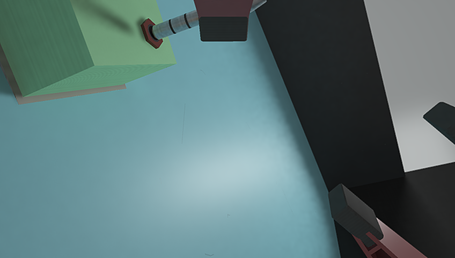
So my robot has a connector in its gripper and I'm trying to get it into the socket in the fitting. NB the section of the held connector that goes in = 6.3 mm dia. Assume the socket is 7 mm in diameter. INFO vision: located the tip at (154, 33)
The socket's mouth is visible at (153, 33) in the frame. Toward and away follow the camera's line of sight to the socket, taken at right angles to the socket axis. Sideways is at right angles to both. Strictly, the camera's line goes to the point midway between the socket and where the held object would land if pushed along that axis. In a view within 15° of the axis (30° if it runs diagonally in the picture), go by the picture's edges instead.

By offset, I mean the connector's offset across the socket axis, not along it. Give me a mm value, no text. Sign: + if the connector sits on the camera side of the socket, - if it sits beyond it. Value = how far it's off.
6.4

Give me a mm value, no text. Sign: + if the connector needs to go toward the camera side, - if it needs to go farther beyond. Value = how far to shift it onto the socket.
-6.4
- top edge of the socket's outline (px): (150, 25)
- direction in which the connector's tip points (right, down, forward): [-0.94, 0.24, 0.23]
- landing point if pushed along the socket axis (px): (147, 36)

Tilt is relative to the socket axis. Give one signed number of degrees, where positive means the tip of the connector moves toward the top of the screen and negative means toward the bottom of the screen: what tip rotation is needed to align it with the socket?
-3

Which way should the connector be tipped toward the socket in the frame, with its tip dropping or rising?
dropping
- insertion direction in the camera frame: [-0.90, 0.23, 0.36]
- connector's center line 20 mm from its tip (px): (194, 18)
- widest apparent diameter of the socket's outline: 16 px
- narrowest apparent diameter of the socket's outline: 7 px
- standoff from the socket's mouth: 4.0 mm

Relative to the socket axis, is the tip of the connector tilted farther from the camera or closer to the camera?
closer
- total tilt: 8°
